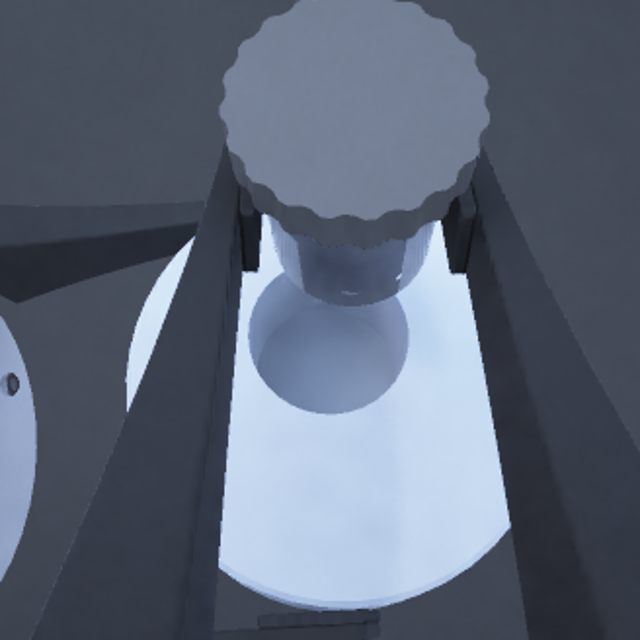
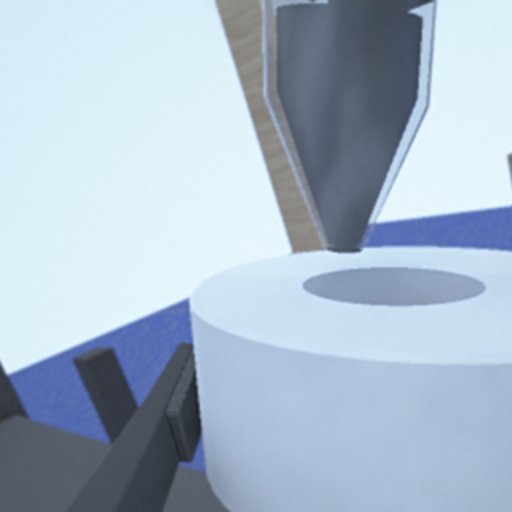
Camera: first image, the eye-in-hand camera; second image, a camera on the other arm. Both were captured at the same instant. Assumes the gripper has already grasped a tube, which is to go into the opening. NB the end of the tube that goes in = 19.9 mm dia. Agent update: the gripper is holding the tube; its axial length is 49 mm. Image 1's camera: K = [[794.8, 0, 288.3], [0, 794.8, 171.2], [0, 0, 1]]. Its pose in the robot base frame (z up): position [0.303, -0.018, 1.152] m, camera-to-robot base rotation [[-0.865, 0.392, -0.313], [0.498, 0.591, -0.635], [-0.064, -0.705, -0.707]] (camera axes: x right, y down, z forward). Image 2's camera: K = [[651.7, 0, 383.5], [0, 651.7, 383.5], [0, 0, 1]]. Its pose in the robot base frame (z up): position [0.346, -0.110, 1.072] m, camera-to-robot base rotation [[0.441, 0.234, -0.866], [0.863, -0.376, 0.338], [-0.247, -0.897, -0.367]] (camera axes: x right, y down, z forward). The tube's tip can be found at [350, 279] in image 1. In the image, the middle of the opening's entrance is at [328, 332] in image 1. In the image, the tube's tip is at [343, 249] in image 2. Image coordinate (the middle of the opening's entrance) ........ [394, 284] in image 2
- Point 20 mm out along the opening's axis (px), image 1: [331, 280]
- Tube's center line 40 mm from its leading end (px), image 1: [352, 144]
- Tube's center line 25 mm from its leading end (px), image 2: [349, 35]
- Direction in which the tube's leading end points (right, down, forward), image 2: [-0.05, 0.92, 0.39]
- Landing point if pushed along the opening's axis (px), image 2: [344, 277]
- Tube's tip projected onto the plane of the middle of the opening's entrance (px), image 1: [349, 288]
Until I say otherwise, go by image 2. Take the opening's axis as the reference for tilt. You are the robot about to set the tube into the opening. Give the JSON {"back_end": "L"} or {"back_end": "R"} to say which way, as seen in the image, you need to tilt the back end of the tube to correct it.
{"back_end": "L"}
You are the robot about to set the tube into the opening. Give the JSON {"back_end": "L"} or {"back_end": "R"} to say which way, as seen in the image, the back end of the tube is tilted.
{"back_end": "R"}
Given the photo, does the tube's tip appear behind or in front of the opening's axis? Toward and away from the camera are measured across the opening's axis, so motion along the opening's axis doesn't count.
Behind
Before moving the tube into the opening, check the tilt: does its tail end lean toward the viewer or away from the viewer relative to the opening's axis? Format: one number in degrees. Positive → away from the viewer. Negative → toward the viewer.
-3
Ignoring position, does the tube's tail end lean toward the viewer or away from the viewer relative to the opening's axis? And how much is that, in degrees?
Toward, 3°
